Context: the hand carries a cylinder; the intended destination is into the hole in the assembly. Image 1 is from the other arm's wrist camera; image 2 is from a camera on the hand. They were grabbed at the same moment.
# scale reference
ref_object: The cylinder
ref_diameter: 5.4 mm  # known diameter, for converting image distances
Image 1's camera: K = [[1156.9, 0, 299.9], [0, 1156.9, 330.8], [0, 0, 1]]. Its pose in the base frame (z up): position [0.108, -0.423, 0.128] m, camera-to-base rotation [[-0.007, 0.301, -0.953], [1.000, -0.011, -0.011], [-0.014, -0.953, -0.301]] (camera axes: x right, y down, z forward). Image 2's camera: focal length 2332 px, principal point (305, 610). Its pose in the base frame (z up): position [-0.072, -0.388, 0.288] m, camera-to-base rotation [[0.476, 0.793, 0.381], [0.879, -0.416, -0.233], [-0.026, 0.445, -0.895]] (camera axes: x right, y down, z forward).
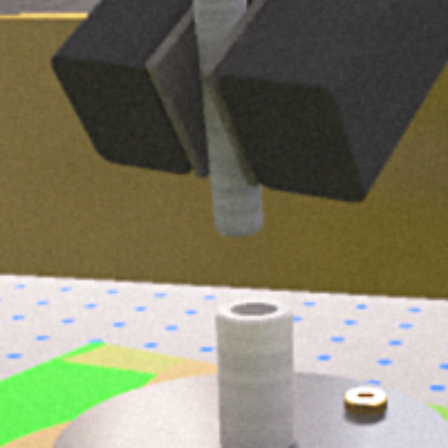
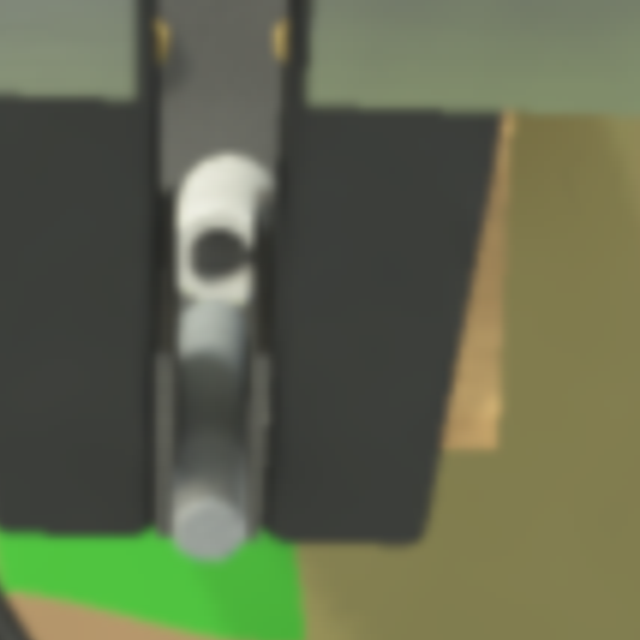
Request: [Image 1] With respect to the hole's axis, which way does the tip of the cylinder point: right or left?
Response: right
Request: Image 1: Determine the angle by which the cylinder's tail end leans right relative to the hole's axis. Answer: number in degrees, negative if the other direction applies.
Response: -3
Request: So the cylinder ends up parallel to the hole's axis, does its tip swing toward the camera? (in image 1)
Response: yes
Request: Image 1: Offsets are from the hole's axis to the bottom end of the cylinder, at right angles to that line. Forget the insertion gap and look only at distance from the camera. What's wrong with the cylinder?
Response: Too close to the camera.
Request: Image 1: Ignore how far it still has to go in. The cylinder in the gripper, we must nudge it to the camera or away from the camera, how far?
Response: Away from the camera, 2 mm.
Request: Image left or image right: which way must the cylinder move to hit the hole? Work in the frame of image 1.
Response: Image right
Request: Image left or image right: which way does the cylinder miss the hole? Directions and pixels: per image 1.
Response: Image left
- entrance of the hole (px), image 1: (253, 309)
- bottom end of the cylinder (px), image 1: (239, 229)
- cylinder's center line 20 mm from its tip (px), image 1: (224, 53)
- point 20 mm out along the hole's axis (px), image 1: (249, 138)
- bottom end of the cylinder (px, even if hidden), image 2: (213, 324)
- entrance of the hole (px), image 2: (219, 258)
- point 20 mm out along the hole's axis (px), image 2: (205, 335)
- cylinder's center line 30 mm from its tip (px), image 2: (208, 523)
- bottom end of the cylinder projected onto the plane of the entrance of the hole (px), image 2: (220, 286)
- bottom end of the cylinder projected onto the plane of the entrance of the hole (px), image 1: (242, 314)
